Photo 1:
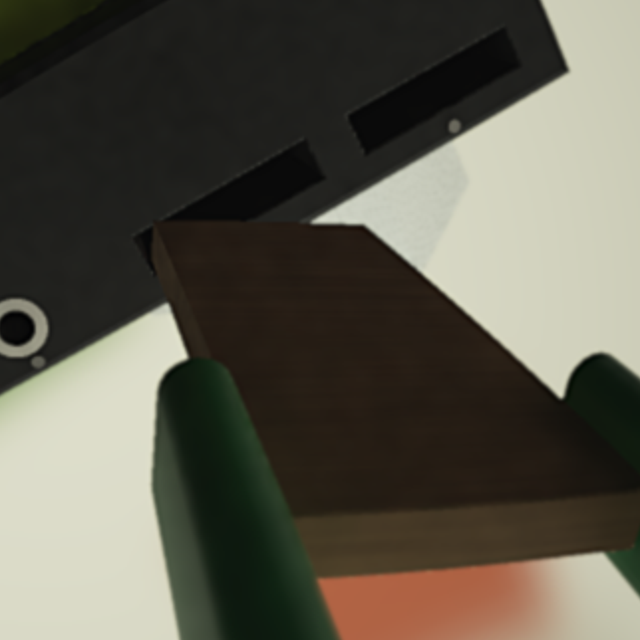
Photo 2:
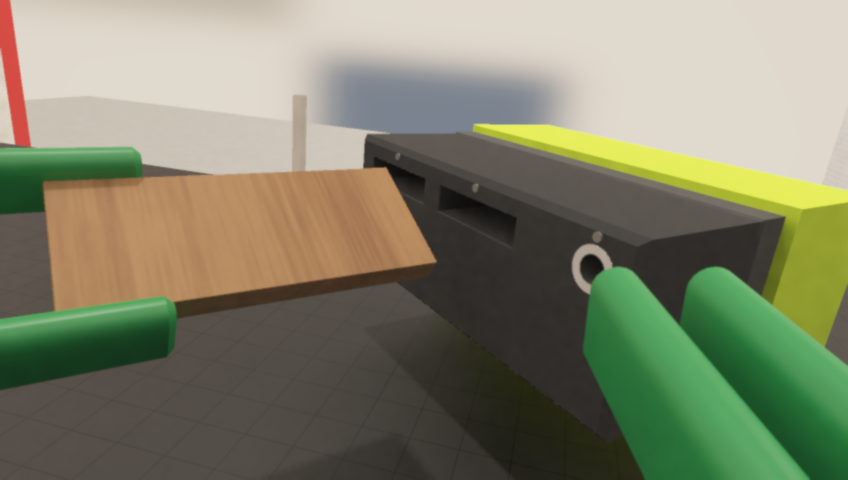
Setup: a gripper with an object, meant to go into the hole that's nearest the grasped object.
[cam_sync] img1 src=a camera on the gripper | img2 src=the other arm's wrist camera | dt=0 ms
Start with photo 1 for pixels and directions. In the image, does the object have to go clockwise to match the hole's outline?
No.
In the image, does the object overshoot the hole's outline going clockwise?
Yes.
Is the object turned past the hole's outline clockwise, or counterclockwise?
clockwise
